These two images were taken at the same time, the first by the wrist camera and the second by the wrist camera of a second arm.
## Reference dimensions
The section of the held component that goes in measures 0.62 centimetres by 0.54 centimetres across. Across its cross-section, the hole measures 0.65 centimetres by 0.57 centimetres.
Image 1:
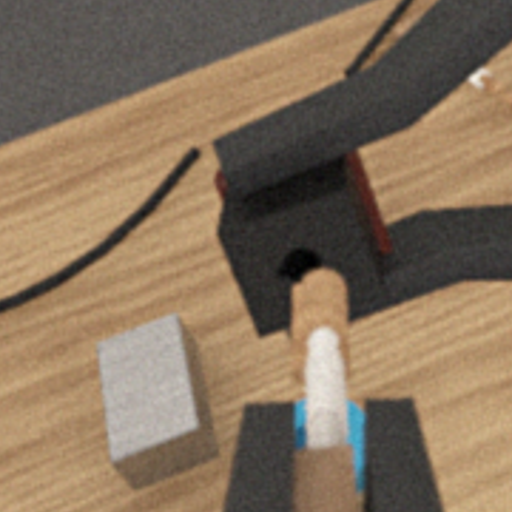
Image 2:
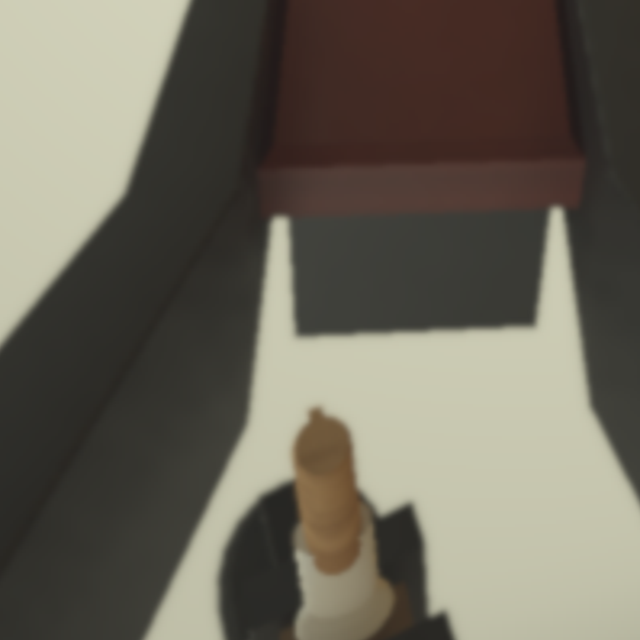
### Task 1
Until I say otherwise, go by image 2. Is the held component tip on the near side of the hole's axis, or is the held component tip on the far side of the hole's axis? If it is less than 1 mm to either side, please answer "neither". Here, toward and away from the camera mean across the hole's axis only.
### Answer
near side
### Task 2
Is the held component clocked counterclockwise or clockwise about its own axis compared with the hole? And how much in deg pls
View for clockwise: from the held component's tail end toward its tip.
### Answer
clockwise, 15°
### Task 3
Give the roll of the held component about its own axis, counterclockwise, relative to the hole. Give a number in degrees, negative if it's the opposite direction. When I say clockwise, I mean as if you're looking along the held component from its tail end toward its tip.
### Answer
-15
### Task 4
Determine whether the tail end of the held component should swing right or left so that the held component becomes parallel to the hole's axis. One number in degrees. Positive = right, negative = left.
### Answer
-3
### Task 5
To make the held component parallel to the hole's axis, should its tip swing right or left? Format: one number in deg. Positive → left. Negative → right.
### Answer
-3
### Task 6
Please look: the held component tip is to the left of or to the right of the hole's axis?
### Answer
left
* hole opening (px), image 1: [302, 265]
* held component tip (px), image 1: [322, 286]
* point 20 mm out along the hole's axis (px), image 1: [299, 333]
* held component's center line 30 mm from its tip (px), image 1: [327, 439]
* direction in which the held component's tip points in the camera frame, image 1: [-0.10, -0.32, 0.94]
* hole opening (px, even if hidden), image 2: [416, 205]
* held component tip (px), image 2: [321, 445]
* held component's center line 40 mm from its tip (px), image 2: [347, 634]
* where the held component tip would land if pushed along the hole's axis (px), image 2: [315, 282]
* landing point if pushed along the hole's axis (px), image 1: [323, 206]
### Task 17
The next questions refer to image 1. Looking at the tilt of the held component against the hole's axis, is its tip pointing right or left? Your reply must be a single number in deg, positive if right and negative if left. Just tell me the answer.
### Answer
-1
